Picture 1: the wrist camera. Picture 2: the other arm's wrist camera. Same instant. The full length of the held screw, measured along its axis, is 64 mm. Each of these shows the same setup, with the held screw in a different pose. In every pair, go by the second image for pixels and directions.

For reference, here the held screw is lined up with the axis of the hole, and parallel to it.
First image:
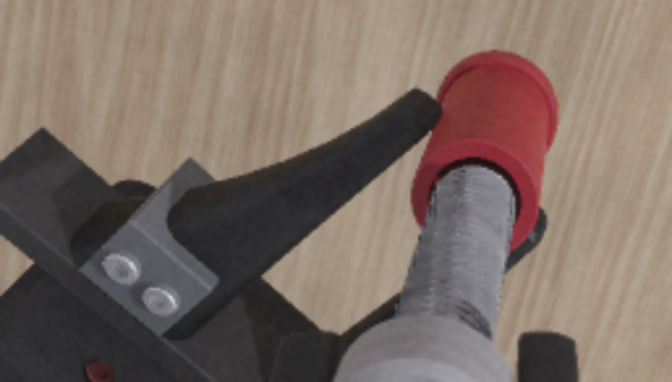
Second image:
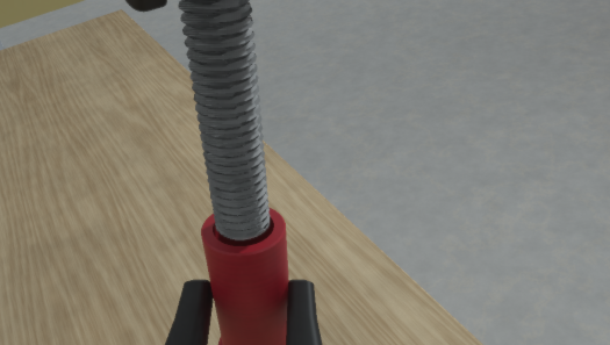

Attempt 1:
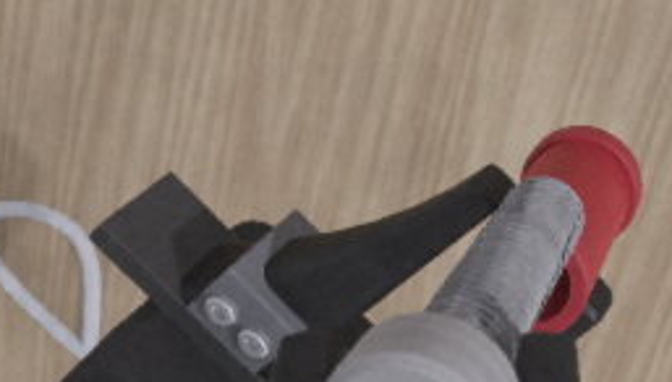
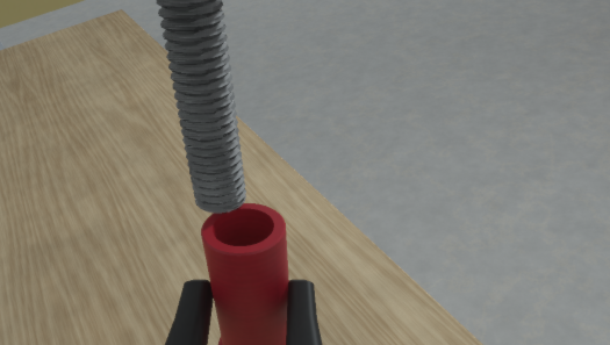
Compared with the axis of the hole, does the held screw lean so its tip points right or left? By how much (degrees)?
0°

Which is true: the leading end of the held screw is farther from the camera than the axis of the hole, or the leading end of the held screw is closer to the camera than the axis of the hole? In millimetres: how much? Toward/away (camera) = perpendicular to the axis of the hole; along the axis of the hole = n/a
Farther, 10.8 mm

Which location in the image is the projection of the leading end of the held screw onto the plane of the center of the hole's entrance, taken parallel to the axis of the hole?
(221, 200)

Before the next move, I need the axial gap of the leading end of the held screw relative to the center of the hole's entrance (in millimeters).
0.3 mm
